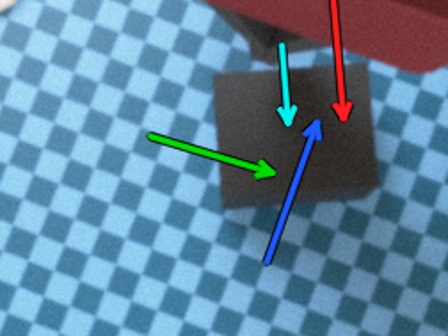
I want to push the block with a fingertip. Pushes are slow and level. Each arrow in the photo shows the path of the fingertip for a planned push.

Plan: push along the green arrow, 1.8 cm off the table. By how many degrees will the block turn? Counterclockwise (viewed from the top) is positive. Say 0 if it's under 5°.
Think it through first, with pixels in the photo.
The push goes from [150, 136] to [272, 173].
In the photo, it goes mostly right.
The center of mass is at [291, 139].
The push's line passes below the center of mass.
Pushing right, below the center of mass, turns it counterclockwise.
Answer: 14
